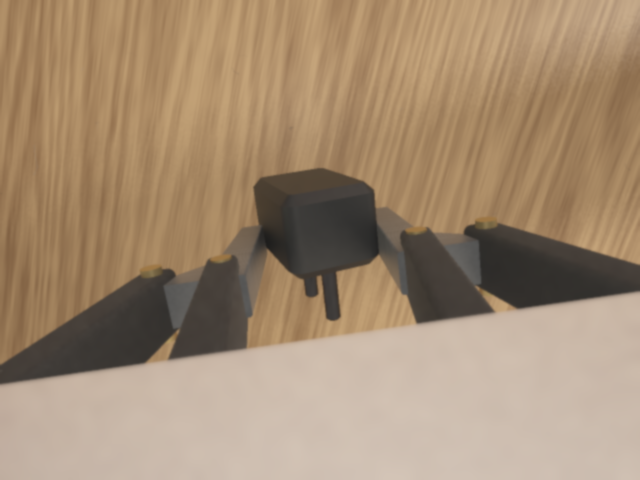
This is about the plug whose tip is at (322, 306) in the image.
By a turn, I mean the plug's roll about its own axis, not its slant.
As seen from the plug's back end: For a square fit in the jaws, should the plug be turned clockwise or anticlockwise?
clockwise
